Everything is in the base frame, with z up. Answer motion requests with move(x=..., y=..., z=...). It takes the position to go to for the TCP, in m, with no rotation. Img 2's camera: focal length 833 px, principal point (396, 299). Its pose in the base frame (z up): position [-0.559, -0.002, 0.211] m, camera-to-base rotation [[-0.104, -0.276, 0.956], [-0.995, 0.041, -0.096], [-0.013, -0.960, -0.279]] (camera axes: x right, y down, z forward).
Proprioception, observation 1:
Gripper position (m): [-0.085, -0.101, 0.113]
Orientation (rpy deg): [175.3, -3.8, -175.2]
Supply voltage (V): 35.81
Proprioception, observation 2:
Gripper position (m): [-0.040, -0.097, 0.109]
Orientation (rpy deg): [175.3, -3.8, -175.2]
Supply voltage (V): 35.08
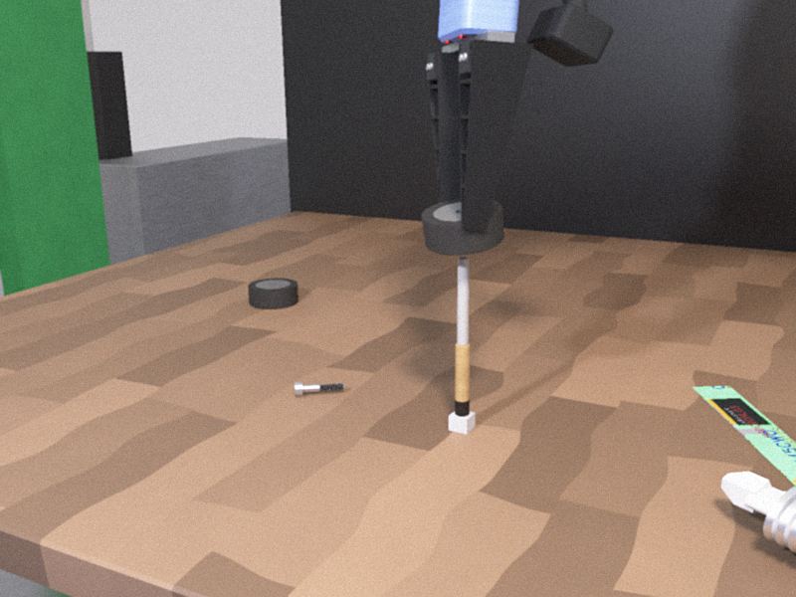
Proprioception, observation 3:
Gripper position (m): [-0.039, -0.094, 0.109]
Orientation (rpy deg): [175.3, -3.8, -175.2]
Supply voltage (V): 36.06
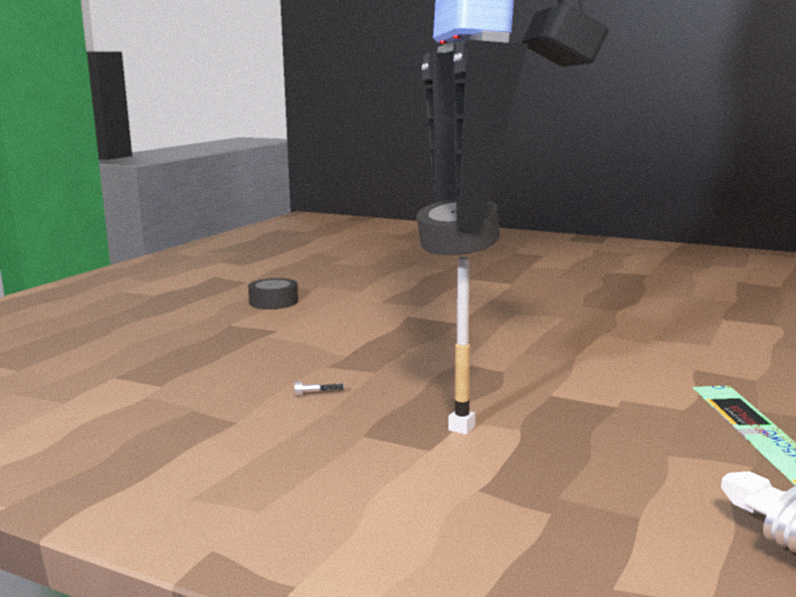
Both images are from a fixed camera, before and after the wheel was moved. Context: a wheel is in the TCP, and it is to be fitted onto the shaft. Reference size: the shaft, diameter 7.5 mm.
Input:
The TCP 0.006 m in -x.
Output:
move(x=-0.045, y=-0.094, z=0.109)
